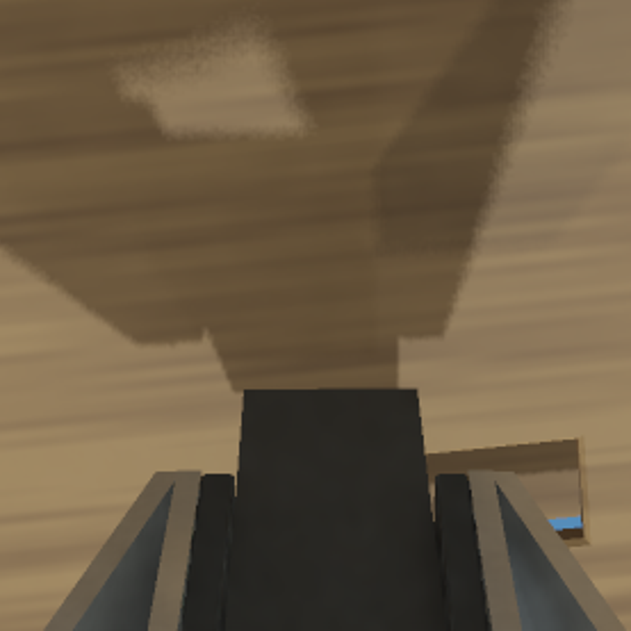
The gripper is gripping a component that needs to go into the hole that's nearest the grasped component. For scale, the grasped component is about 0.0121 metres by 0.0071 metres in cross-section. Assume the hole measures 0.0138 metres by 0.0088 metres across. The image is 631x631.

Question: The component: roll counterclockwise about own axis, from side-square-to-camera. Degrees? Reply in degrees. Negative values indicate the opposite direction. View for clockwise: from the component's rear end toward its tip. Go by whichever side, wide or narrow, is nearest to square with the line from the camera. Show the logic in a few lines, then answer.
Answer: Across its tip, its midline runs from (244, 435) to (416, 434)
Square to the camera, that would run from (244, 437) to (416, 433)
So it's rolled about 1° clockwise
Answer: -1
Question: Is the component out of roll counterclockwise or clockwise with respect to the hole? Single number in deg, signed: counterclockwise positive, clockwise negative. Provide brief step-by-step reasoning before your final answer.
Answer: Across its tip, its midline runs from (244, 435) to (416, 434)
Matched to the hole, that would run from (244, 443) to (416, 426)
So it's rolled about 6° clockwise
Answer: -6
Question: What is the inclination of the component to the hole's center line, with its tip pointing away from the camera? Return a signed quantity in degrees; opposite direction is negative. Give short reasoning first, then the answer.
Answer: If it were straight, the component would be seen about 33° from end-on
It's seen about 30° from end-on
Its rear end leans 33 - 30 = 3° toward the camera, so its tip points away from the camera
Answer: 3
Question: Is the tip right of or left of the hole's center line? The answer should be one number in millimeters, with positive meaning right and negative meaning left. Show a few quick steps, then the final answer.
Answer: Tip at (330, 435), hole at (492, 501)
Gap along the axis ≈ 7.3 mm
Pushed straight in, it lands at (328, 379)
Its miss has a component of 147.8 px left
Scale that way ≈ 13.33 px/mm
Offset = 147.8 / 13.33 = 11.1 mm
Answer: -11.1
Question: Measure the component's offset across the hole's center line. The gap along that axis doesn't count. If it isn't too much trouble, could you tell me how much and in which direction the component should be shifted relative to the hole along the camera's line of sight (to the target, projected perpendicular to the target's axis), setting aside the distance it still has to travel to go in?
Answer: 12.1 mm away from the camera
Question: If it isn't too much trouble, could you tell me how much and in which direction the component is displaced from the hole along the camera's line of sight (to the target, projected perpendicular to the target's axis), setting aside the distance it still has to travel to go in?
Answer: 12.1 mm toward the camera
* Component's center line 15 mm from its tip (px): (333, 560)
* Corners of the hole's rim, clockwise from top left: (397, 460), (579, 441), (585, 541), (407, 559)
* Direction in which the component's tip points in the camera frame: [-0.01, -0.25, 0.97]
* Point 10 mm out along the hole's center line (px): (508, 585)
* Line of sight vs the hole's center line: 35°
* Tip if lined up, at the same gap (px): (503, 561)
